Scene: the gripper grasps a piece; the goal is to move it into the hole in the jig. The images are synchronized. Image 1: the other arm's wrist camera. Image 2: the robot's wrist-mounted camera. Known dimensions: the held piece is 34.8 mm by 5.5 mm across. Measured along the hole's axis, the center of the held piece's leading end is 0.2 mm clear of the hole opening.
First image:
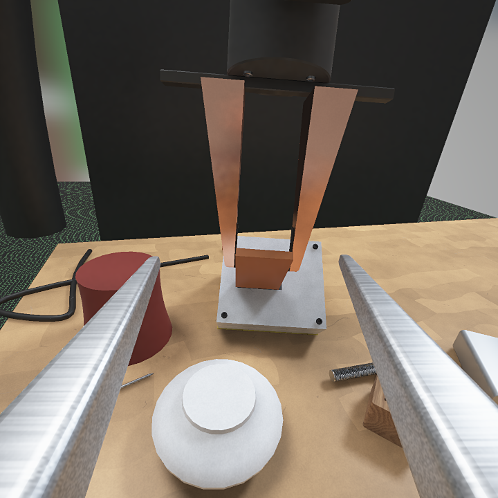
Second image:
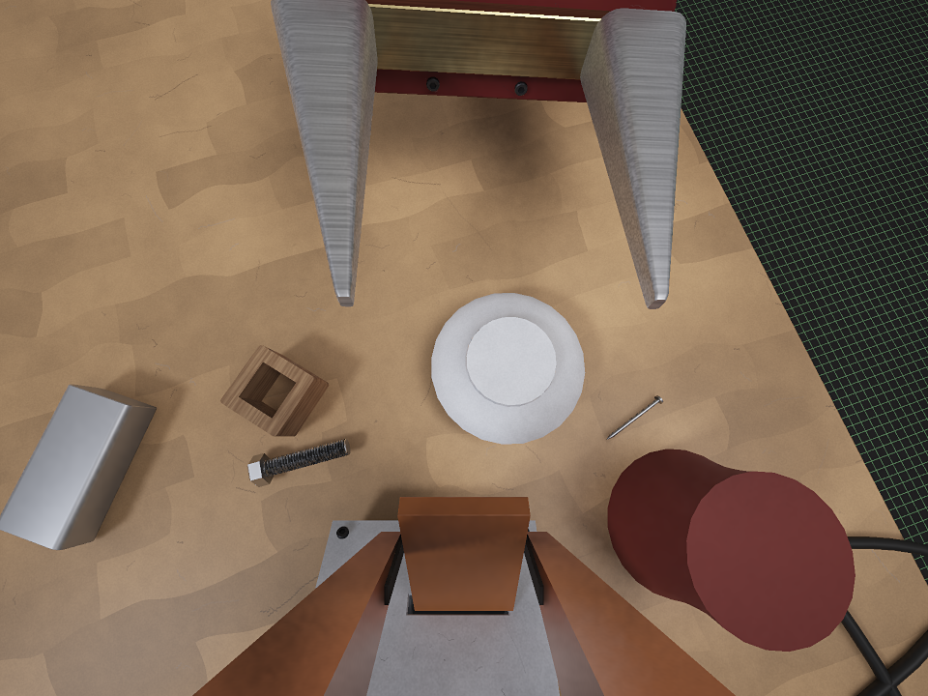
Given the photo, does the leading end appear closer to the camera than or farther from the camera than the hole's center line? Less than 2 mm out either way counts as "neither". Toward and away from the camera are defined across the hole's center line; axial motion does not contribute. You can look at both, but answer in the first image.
neither
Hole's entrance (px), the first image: (259,284)
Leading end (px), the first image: (257,285)
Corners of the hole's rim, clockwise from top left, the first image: (238,279), (281,282), (281,289), (237,287)
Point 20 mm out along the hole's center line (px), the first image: (261,276)
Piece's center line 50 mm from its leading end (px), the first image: (262,261)
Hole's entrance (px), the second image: (458,604)
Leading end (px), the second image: (464,602)
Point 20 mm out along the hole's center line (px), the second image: (457,579)
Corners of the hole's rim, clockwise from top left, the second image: (409,594), (507,594), (508,613), (407,613)
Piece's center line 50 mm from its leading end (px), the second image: (464,530)
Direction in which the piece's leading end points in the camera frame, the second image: [0.00, 0.78, 0.62]
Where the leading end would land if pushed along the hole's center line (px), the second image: (464,602)
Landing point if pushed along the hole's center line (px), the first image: (257,285)
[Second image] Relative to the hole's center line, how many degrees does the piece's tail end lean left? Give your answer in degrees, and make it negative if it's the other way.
0
